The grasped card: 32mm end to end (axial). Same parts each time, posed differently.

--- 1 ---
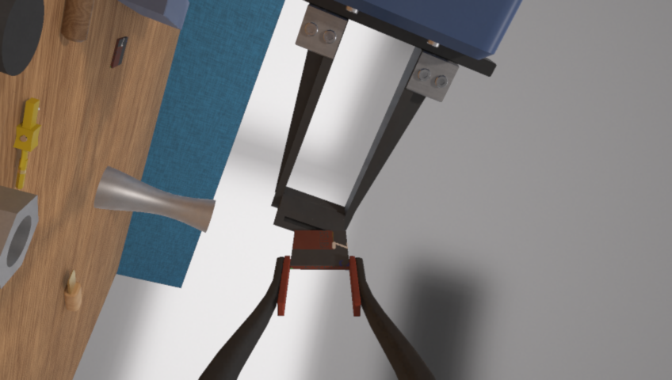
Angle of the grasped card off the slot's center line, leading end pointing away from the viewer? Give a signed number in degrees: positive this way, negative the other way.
5
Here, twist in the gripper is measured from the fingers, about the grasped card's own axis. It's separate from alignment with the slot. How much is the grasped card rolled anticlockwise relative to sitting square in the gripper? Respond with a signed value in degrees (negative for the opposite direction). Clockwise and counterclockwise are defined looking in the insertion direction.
0
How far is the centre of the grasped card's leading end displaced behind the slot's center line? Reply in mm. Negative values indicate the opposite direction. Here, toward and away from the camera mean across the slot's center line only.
-1.4
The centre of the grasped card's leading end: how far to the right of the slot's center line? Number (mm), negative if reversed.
5.8

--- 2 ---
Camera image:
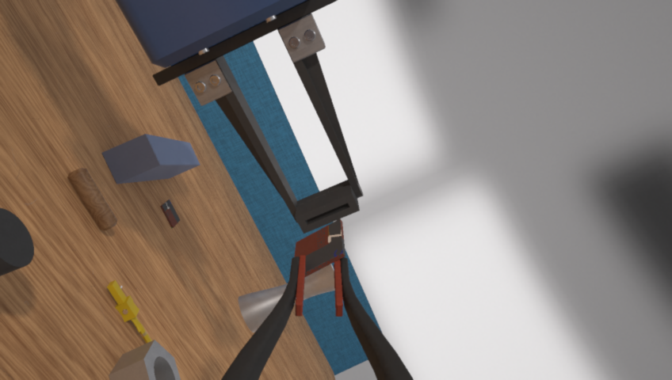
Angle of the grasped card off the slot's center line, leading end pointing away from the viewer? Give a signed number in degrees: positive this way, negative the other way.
0
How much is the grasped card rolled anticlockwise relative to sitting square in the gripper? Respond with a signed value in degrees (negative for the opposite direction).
32
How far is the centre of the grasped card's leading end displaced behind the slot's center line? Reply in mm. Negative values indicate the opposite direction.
-3.8
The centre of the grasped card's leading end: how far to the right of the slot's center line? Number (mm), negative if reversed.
-4.1

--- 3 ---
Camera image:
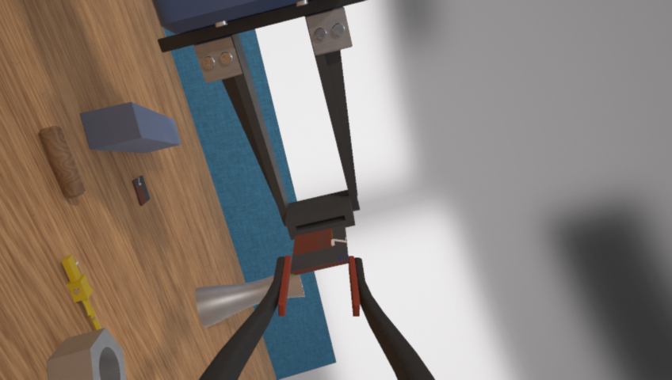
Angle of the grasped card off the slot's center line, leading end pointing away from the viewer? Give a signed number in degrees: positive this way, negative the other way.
0
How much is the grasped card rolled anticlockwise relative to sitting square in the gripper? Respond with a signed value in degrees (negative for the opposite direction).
15
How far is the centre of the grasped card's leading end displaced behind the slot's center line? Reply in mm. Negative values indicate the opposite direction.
0.0
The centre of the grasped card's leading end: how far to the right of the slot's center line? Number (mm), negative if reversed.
0.0

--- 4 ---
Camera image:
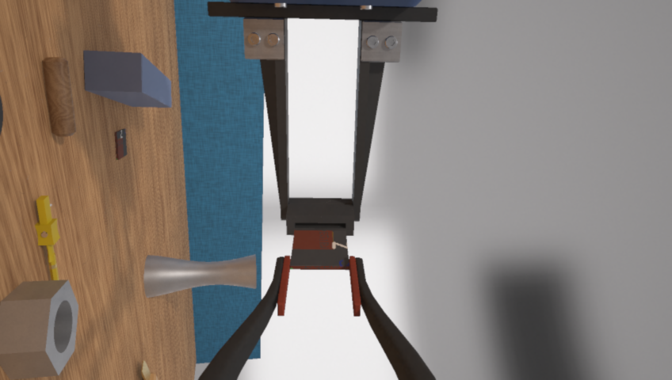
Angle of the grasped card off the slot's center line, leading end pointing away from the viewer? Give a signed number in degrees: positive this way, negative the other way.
0
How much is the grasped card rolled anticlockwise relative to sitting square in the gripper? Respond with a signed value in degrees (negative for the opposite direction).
0
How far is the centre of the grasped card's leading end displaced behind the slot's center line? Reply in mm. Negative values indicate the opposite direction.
0.0
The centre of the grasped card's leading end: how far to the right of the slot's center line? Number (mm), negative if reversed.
0.0

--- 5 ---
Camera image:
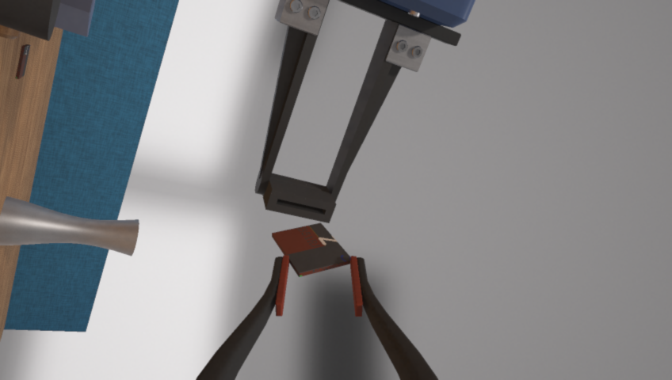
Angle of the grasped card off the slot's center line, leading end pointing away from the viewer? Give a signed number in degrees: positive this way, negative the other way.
-7
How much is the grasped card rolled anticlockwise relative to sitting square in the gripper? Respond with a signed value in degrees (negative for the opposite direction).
-1
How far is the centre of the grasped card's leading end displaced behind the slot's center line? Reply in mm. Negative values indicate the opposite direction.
3.7
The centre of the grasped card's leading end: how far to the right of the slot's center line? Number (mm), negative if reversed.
-5.7

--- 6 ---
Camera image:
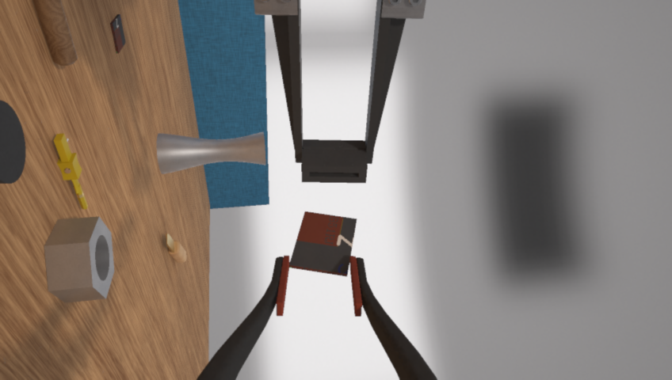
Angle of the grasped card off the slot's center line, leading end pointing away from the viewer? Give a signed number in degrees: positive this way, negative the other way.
1
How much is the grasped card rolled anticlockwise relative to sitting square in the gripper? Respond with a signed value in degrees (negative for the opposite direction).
-1
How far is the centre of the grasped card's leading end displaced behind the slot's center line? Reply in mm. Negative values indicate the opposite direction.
1.5
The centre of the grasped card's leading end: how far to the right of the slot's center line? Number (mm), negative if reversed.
-1.9
